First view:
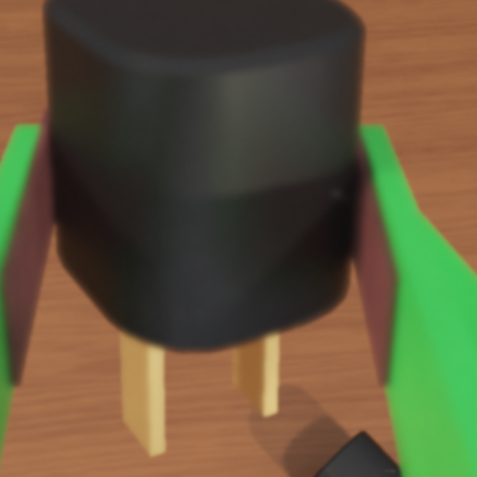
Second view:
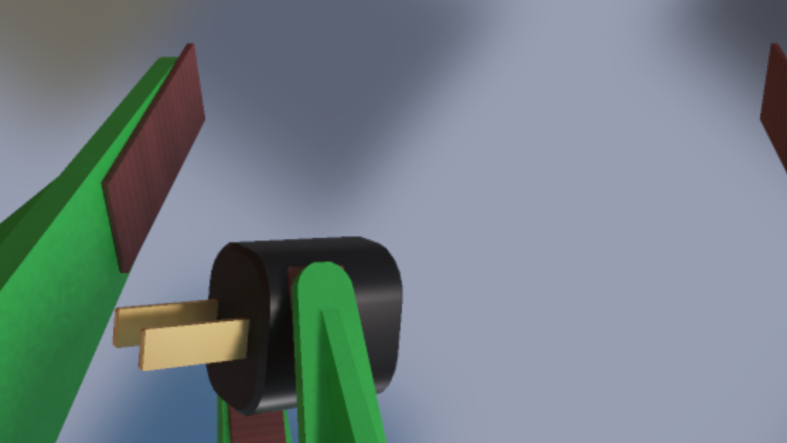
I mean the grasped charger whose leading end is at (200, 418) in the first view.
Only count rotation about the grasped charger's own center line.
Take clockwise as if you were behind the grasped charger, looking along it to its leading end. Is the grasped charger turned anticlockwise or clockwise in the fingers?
Anticlockwise

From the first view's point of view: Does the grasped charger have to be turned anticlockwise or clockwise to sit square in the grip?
Clockwise

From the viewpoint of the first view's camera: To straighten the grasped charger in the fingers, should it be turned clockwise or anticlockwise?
Clockwise

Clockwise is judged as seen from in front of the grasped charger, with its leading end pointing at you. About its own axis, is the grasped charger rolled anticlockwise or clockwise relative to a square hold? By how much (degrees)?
Clockwise, 28 degrees
